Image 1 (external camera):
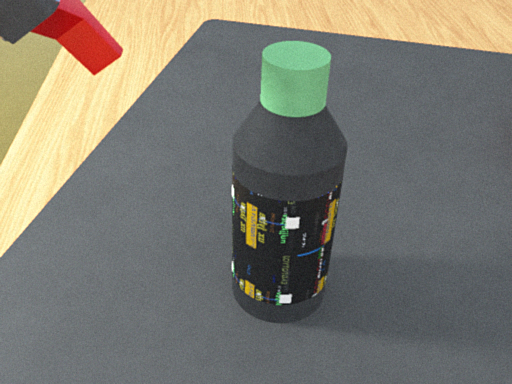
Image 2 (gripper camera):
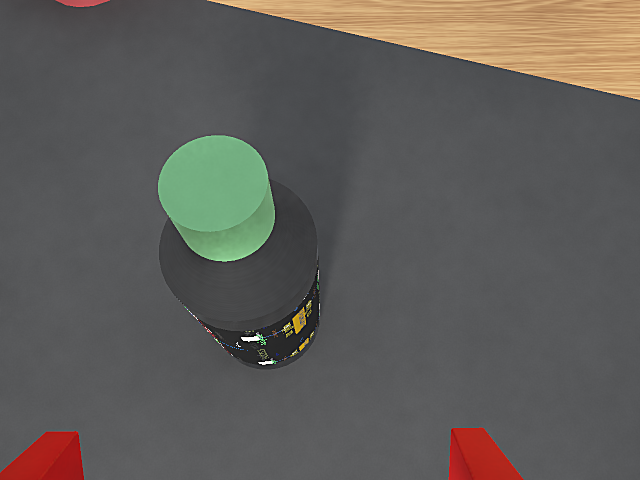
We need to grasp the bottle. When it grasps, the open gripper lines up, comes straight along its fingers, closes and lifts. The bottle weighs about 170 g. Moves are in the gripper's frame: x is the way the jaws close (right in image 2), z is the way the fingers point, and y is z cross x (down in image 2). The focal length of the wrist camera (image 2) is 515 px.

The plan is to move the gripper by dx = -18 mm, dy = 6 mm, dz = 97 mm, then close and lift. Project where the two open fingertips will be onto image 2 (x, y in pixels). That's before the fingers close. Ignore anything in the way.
(156, 303) and (330, 302)

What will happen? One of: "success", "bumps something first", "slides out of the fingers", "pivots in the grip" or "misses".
success

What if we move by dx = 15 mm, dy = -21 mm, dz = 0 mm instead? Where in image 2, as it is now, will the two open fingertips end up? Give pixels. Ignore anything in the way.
(160, 340) and (549, 337)
